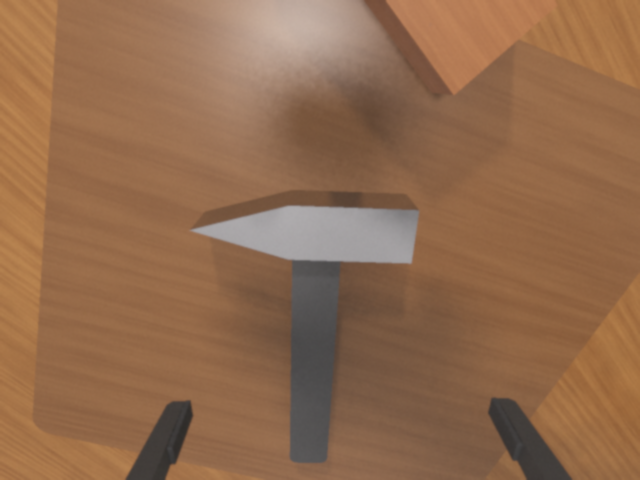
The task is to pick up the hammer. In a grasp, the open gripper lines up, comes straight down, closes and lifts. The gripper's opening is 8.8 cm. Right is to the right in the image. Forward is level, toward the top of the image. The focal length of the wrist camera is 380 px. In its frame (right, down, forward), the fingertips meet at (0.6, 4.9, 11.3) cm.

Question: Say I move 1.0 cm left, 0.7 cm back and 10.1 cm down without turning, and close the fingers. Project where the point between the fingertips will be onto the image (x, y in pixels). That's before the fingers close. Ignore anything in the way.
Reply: (312, 268)

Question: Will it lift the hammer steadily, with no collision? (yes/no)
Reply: yes
